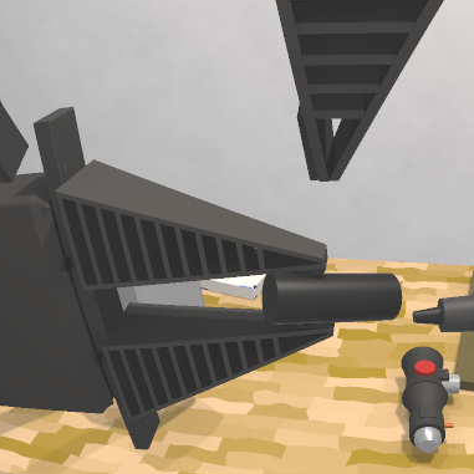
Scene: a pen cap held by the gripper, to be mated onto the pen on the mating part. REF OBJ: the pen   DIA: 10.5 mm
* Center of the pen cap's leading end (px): (390, 296)
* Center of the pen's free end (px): (413, 317)
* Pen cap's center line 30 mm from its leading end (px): (299, 298)
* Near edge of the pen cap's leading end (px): (402, 295)
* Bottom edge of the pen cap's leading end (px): (391, 320)
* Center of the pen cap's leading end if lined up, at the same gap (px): (403, 317)
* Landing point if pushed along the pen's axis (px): (399, 296)
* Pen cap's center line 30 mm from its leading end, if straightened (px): (292, 301)
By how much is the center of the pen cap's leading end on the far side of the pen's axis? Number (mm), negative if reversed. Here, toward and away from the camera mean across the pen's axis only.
22.5
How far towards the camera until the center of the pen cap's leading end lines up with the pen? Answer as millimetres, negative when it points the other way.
22.5
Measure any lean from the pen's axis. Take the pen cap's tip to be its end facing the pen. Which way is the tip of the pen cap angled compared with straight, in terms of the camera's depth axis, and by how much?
Away from the camera, 21°
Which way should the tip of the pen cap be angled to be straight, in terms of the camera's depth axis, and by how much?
Toward the camera, 21°
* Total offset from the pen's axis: 23.4 mm
